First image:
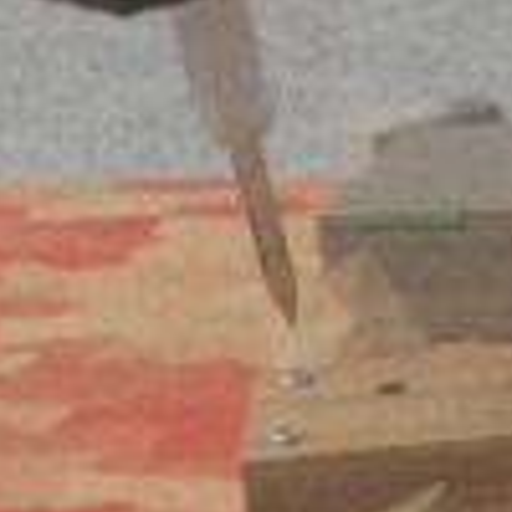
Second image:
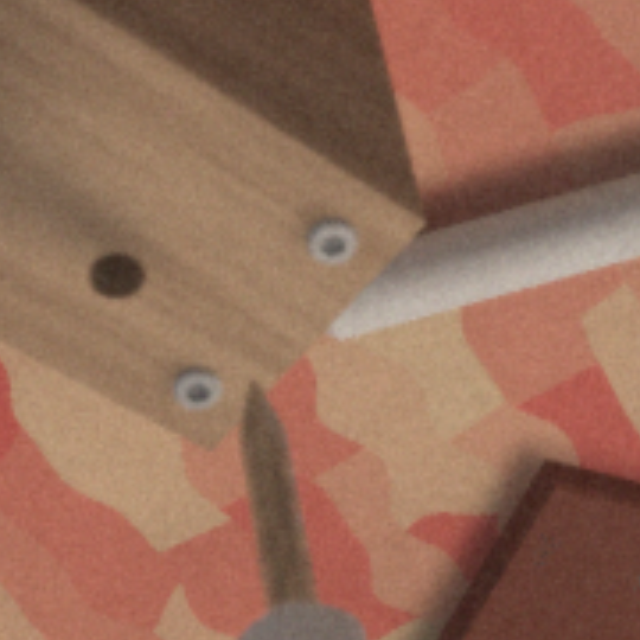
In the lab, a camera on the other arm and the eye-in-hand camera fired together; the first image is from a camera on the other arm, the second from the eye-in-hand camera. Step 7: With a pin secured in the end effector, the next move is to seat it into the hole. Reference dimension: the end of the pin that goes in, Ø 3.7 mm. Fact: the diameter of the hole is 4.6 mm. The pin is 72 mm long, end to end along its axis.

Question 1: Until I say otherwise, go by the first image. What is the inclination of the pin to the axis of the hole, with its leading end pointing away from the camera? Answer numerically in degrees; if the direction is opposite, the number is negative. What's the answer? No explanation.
-2.6
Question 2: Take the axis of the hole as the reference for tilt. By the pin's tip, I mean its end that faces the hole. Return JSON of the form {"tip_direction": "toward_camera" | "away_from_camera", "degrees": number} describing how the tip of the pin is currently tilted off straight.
{"tip_direction": "toward_camera", "degrees": 2.6}
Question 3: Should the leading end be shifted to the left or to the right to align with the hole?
right
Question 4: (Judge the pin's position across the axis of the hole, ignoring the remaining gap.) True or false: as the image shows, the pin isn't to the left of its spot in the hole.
False
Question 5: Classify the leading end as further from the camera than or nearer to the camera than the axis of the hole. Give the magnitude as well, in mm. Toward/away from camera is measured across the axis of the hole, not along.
2.5 mm nearer
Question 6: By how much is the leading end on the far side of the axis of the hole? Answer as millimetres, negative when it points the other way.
-2.5
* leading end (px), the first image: [294, 330]
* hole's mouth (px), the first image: [394, 388]
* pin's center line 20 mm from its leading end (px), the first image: [251, 169]
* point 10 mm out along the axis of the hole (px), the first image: [383, 309]
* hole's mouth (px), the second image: [116, 276]
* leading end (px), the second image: [253, 382]
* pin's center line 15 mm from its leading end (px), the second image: [279, 529]
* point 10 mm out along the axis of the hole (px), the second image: [115, 352]
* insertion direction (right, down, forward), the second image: [-0.11, -0.55, 0.83]
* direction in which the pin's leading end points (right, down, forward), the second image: [-0.17, -0.63, 0.76]
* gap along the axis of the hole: 9.9 mm
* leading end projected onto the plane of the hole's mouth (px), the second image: [246, 307]
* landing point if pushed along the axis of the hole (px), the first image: [305, 408]
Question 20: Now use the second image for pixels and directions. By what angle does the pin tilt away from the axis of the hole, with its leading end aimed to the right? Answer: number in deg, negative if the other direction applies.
-3.8
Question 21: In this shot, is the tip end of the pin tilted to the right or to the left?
It's tilted to the left.
